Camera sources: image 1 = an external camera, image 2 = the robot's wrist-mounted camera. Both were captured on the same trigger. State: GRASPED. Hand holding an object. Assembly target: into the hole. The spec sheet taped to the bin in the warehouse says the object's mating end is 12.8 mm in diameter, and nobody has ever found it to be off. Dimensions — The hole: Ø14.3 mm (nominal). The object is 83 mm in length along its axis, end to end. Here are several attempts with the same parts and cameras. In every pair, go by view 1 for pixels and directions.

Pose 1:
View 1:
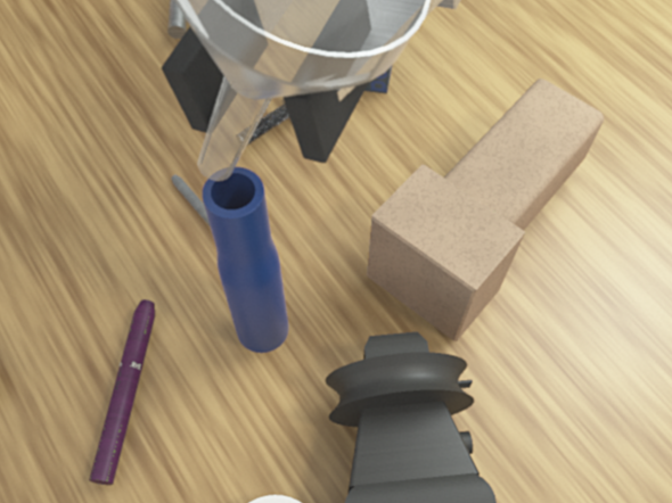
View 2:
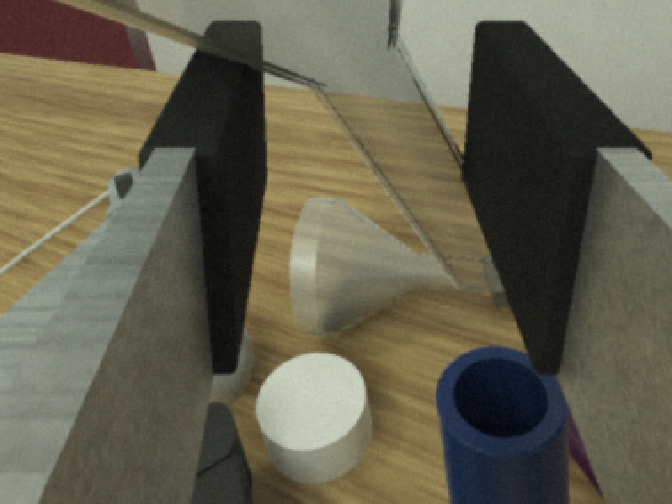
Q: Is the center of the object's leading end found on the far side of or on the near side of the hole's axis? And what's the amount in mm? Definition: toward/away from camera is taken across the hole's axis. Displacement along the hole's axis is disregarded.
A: 4.6 mm to the near side
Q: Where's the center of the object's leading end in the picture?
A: (215, 165)
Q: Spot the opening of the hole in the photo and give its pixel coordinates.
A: (233, 191)
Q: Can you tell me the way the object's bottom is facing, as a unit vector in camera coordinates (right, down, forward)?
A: [-0.36, 0.41, 0.84]
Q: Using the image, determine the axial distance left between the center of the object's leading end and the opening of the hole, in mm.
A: 21.1

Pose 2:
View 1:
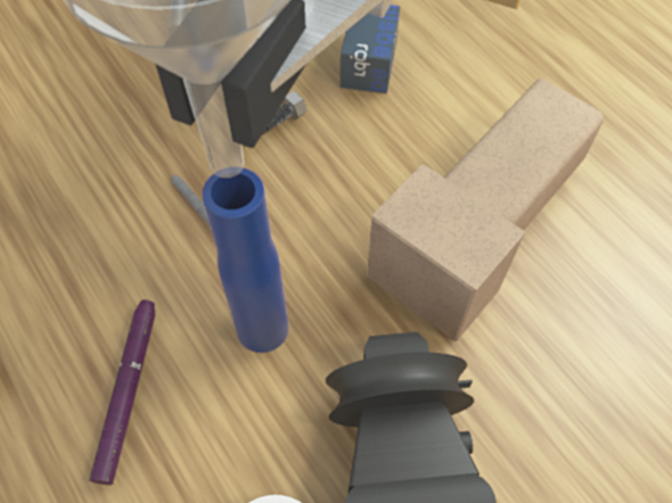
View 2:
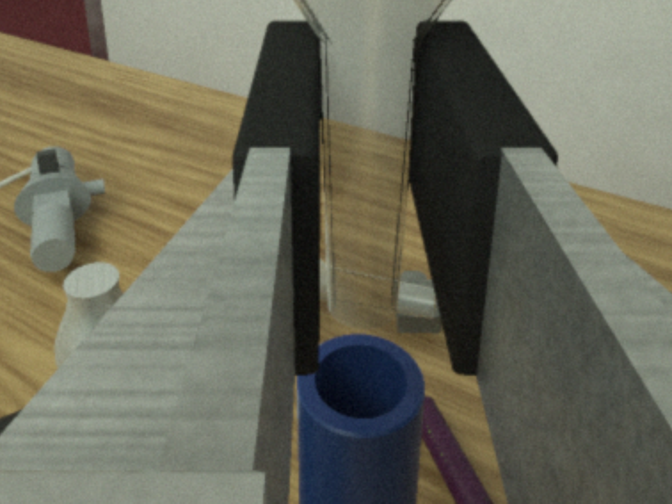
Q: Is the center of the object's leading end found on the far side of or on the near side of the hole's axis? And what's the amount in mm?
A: 0.0 mm
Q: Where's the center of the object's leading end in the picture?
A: (227, 163)
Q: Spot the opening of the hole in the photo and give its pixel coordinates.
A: (233, 191)
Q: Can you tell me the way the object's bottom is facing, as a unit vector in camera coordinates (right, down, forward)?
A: [0.00, 0.49, 0.87]
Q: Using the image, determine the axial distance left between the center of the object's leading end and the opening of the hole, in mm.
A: 14.6
